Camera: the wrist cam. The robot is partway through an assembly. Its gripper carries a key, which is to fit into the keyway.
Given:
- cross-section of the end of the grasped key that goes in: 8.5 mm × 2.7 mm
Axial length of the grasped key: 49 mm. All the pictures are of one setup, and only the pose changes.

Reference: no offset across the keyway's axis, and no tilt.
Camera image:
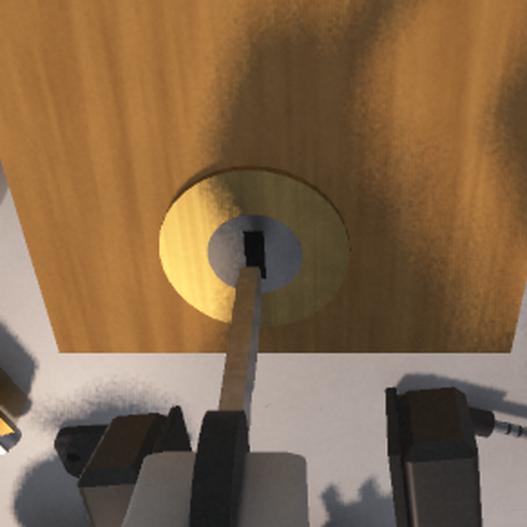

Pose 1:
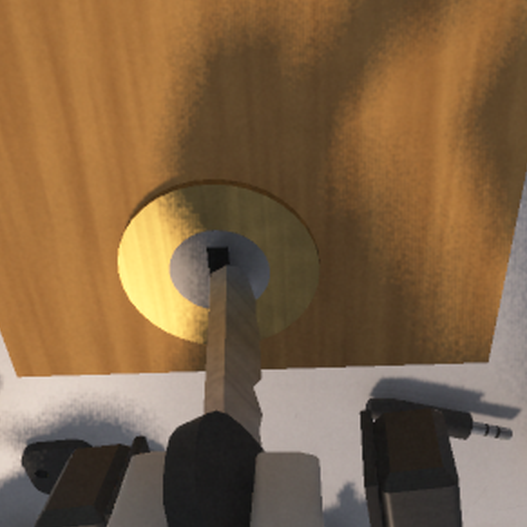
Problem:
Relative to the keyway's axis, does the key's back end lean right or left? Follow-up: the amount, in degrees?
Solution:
2.2° right
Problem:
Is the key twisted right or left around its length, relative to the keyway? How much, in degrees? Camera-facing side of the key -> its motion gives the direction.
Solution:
29.1° left
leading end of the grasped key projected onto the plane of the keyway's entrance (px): [235, 275]

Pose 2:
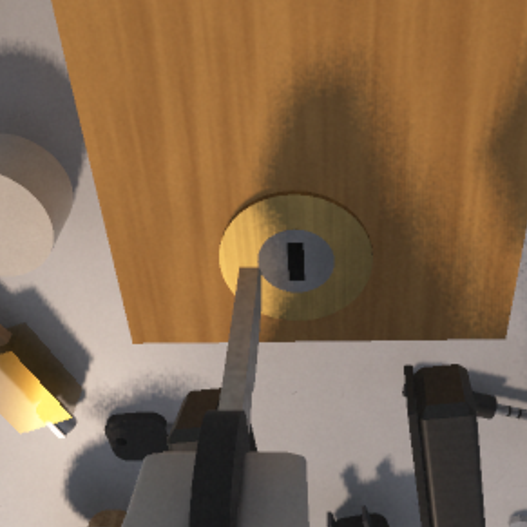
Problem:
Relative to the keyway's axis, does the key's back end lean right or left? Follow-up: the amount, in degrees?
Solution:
0.1° left
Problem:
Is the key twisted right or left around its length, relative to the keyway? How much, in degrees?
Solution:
0.9° right
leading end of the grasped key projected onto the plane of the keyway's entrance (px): [263, 185]
